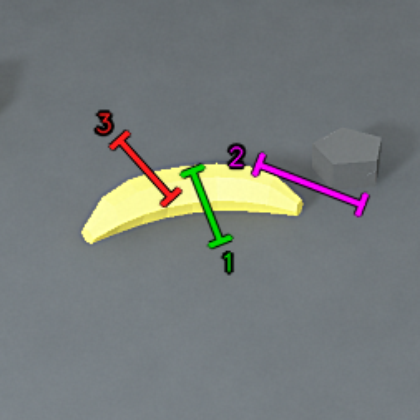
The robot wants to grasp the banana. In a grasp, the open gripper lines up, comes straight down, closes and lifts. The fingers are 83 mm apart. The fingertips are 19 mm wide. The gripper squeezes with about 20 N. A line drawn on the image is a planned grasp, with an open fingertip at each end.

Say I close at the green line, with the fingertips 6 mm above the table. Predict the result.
It's held firmly, and lifts cleanly.
